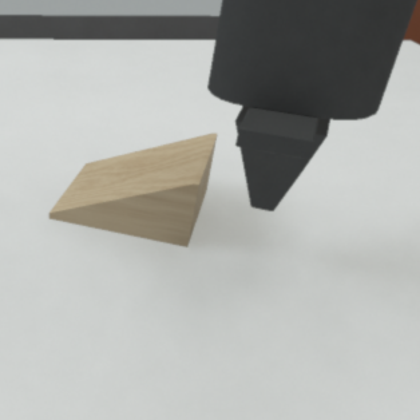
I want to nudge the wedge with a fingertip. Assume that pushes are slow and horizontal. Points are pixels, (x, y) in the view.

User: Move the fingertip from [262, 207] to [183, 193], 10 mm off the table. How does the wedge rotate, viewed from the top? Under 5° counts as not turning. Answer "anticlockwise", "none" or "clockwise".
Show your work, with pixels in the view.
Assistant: In the view, it goes mostly left.
The center of mass is at [151, 187].
The push's line passes through the center of mass.
Pushing left, through the center of mass, slides it with almost no turn.
Answer: none
